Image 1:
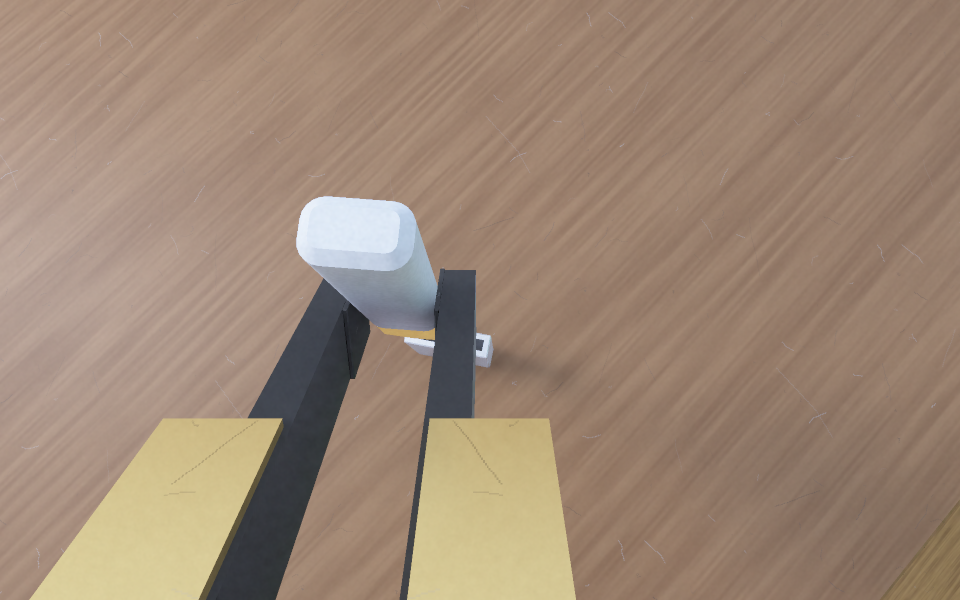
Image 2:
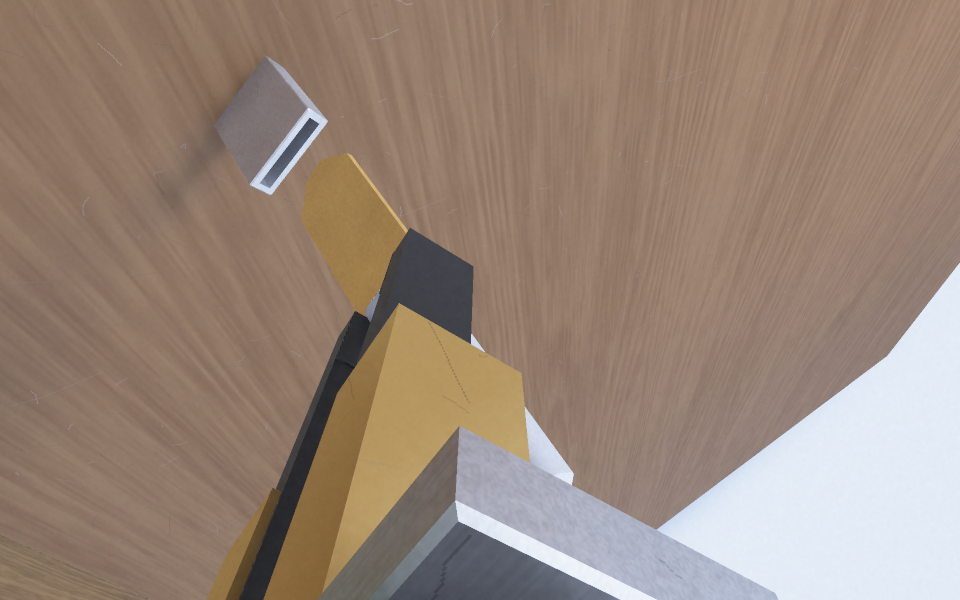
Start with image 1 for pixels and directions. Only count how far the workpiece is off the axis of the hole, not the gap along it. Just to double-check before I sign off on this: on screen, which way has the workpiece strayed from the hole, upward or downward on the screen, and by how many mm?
Downward, 2.3 mm
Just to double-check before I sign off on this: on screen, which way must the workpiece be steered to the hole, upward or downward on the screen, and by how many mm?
Upward, 2.3 mm
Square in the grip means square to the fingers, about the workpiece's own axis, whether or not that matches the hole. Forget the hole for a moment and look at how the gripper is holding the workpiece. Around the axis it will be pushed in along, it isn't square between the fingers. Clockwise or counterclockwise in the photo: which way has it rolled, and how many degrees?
clockwise, 5 degrees
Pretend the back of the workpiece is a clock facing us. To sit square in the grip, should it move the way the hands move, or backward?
It should move backward, 5°.
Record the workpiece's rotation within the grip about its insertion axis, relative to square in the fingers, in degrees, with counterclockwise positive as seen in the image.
-5°
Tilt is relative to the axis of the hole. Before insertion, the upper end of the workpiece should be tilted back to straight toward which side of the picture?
Left
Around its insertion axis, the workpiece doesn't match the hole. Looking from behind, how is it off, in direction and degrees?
Counter-clockwise by 7°
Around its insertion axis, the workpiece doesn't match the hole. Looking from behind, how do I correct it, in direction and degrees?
Clockwise by 7°
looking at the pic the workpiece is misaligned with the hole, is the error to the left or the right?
to the left
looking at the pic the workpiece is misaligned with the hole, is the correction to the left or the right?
to the right
